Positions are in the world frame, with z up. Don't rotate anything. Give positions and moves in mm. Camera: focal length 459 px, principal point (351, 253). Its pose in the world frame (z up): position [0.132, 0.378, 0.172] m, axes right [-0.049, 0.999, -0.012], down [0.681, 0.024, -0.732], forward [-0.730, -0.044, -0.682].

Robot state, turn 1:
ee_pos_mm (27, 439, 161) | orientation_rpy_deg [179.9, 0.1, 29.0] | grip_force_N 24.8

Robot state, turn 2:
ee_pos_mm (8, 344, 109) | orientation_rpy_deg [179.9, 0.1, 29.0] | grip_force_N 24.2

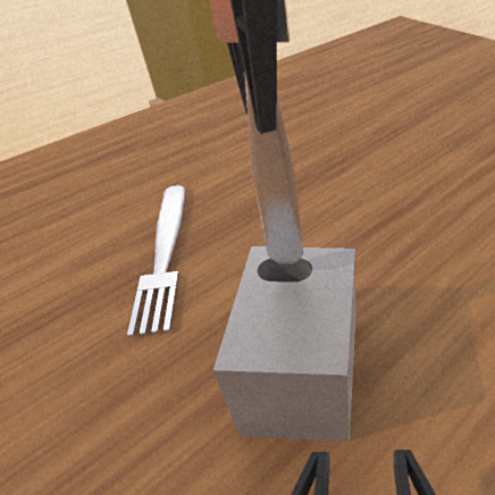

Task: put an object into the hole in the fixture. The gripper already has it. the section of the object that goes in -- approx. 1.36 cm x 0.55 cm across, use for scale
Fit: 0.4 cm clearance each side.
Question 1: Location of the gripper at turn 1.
(27, 439, 161)

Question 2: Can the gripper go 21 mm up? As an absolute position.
(8, 344, 130)

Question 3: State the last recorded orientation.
[179.9, 0.1, 29.0]
